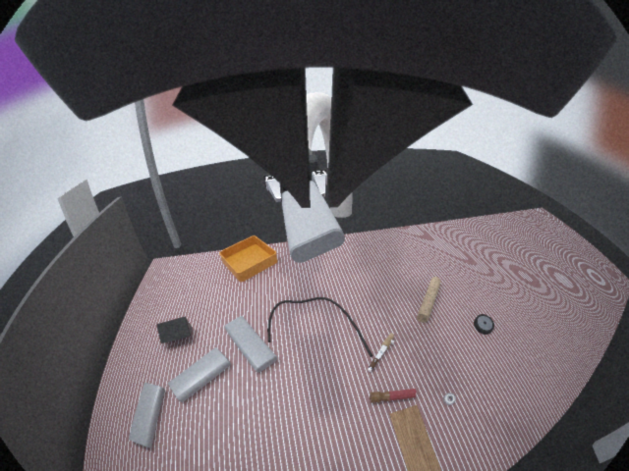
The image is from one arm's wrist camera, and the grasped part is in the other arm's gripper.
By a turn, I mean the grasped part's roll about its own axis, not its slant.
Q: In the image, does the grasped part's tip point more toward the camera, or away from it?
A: toward
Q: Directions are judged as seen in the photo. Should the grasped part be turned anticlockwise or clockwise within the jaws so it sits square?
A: clockwise
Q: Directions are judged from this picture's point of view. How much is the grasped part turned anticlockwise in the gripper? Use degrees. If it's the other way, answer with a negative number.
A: +20
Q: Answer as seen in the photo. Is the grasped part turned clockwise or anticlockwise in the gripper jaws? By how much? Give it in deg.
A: 20 degrees anticlockwise
